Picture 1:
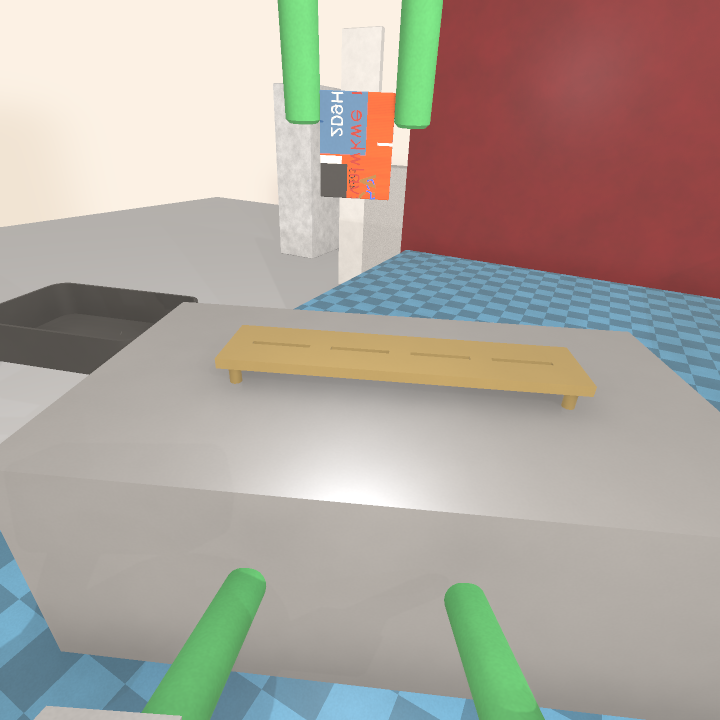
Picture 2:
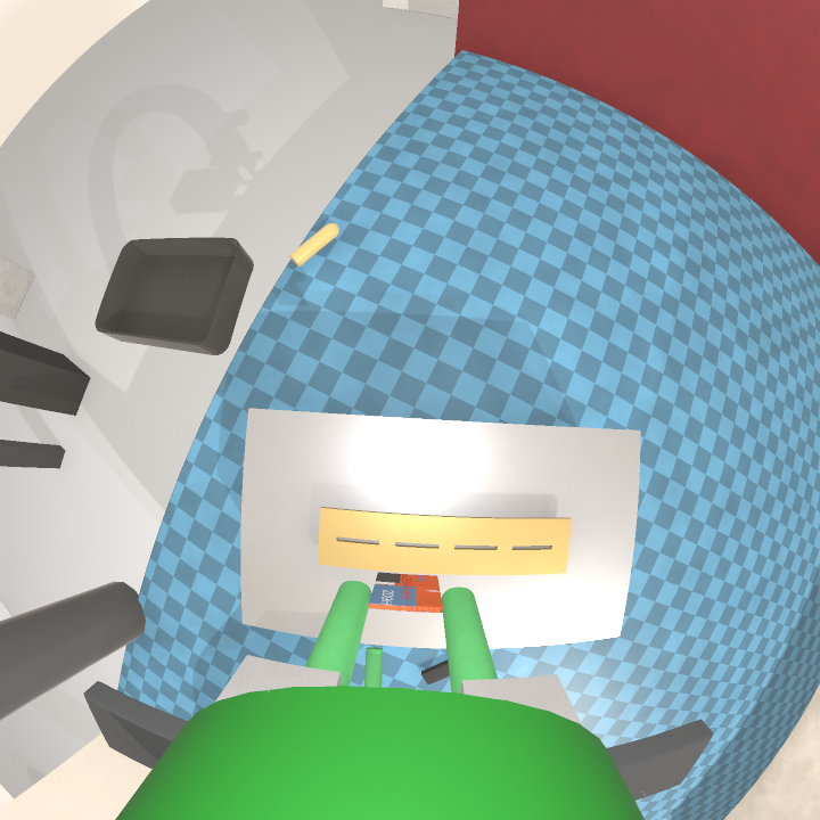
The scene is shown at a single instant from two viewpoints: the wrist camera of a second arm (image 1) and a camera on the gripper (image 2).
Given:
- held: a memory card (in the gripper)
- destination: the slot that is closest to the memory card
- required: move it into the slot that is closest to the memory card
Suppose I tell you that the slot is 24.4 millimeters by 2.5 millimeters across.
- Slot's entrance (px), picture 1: [359, 350]
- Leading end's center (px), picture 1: [354, 198]
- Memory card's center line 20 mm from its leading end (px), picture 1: [356, 134]
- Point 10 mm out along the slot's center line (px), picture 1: [360, 327]
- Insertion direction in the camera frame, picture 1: [-0.04, 0.88, 0.47]
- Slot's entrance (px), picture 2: [417, 545]
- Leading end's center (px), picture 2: [407, 576]
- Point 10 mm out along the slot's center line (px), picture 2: [417, 549]
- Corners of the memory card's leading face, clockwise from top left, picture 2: [378, 572], [437, 575], [437, 580], [377, 576]
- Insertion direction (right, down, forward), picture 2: [0.01, 0.13, 0.99]
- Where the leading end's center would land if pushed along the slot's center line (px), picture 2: [409, 544]
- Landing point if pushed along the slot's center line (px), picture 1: [350, 349]

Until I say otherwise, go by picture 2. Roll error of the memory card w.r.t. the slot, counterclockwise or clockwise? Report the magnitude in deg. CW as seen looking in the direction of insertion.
0 degrees

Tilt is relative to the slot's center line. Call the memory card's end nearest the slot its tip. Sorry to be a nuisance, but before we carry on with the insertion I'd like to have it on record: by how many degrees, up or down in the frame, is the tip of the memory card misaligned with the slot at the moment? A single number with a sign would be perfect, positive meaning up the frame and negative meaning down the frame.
+2°

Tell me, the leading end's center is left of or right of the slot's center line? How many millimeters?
4 mm left

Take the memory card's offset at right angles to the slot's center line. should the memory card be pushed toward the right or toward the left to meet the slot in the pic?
toward the right

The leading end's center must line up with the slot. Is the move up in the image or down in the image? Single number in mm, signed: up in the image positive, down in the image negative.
0

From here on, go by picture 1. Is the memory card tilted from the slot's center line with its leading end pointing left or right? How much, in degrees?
0 degrees
